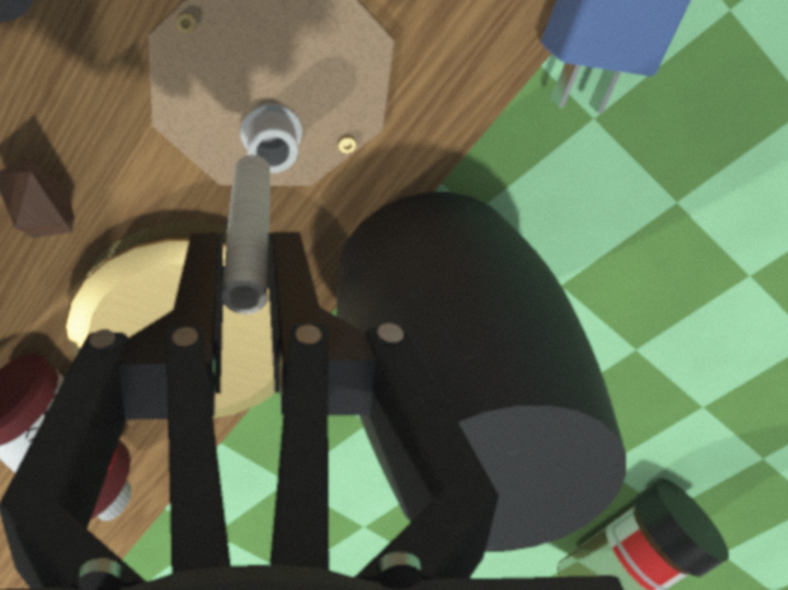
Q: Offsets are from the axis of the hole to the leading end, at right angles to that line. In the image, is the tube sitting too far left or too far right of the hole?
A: Left
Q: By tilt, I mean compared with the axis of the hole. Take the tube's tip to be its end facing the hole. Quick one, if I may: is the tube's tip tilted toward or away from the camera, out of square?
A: Toward
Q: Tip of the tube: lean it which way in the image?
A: Left
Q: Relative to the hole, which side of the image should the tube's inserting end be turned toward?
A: Left
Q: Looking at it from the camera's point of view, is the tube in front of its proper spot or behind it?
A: front
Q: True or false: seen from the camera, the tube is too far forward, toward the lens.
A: True
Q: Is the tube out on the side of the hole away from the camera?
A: No
